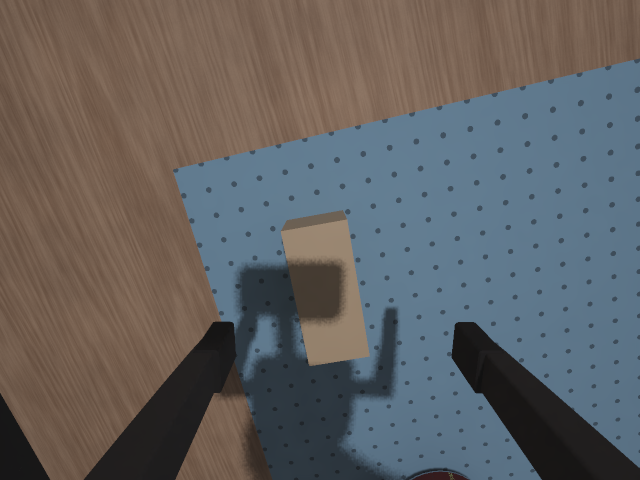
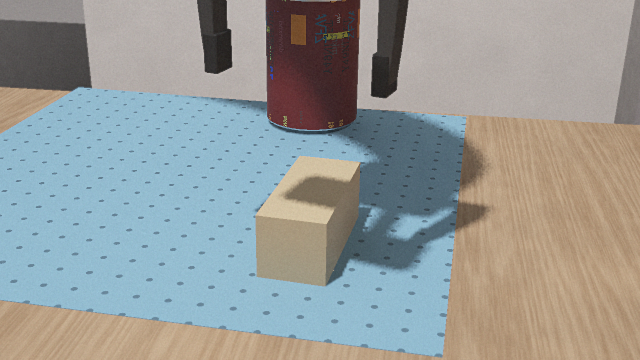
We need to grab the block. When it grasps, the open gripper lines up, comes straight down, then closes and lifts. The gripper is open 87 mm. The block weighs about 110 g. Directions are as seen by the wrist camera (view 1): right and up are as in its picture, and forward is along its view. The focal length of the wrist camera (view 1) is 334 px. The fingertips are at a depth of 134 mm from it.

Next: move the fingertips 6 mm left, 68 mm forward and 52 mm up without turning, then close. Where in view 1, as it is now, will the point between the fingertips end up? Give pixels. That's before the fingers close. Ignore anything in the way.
[326, 219]

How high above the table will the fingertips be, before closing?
20 mm

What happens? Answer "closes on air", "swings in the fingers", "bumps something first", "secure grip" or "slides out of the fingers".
secure grip
